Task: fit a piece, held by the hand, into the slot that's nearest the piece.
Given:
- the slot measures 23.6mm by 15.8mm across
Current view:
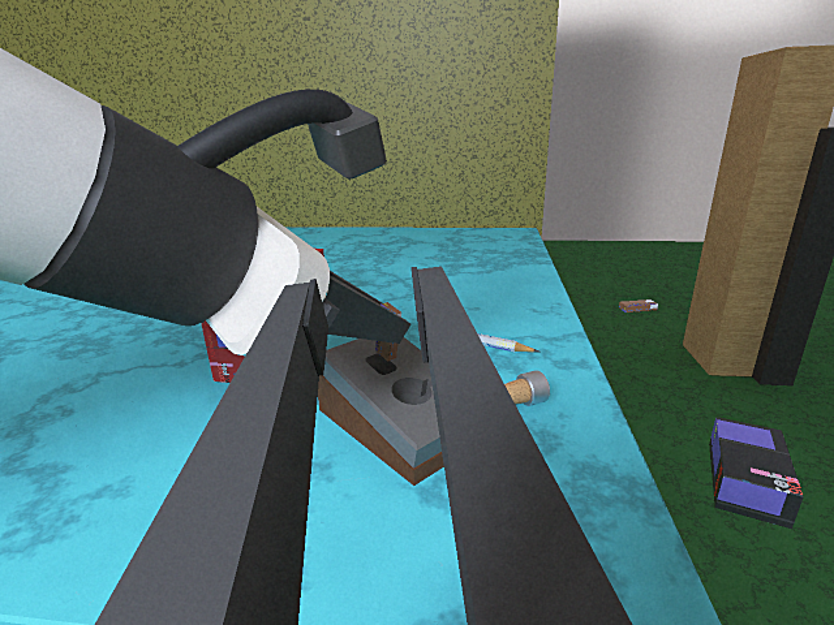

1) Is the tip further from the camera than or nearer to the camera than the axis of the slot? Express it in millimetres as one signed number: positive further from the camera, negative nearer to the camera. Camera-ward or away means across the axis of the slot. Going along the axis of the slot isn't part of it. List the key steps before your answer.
Tip at [385, 354], slot at [381, 363]
Gap along the axis ≈ 8.2 mm
Pushed straight in, it lands at [384, 363]
Its miss has a component of 0.7 px further from the camera
Scale that way ≈ 0.85 px/mm
Offset = 0.7 / 0.85 = 0.8 mm
Final answer: 0.8
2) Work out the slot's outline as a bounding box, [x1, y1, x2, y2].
[365, 353, 397, 374]
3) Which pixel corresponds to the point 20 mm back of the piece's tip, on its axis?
[387, 331]
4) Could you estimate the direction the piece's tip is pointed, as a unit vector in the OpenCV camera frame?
[-0.12, 0.84, 0.52]
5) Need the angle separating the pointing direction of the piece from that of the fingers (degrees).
56
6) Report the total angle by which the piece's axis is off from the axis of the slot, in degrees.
0
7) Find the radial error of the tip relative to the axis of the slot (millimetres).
2.6
